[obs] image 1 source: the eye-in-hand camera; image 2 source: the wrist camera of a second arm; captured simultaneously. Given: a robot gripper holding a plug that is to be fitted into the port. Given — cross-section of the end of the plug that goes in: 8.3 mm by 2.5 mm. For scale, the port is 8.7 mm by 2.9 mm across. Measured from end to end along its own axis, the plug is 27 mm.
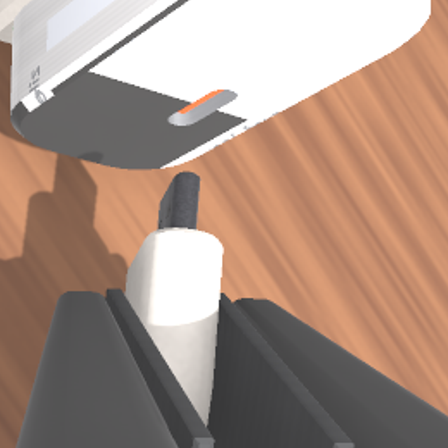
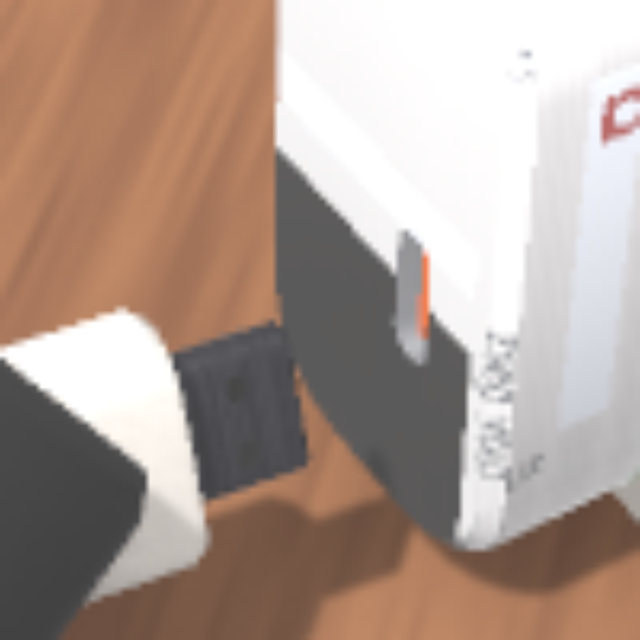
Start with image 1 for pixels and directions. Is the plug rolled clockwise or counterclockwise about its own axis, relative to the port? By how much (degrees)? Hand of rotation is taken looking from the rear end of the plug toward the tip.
24 degrees counterclockwise

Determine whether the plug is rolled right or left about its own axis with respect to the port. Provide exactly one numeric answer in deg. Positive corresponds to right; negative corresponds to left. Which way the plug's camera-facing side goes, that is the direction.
-24
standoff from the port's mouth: 7.2 mm
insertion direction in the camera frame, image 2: [0.85, -0.36, 0.39]
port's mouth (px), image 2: (412, 298)
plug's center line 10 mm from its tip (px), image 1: (171, 285)
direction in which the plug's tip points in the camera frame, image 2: [0.90, -0.29, 0.33]
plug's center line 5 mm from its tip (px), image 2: (203, 423)
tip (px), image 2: (291, 393)
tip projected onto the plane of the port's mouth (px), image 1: (179, 120)
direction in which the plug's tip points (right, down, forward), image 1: [0.13, -0.95, 0.27]

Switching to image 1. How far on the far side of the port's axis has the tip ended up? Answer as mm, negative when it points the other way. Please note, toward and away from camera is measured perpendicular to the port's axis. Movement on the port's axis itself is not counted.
2.5
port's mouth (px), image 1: (202, 108)
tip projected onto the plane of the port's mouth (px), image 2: (409, 342)
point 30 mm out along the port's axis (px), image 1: (202, 412)
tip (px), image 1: (179, 189)

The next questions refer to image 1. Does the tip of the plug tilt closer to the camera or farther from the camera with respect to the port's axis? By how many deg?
4 degrees farther

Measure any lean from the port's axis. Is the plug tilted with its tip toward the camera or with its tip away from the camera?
It's tilted 4° with its tip away from the camera.
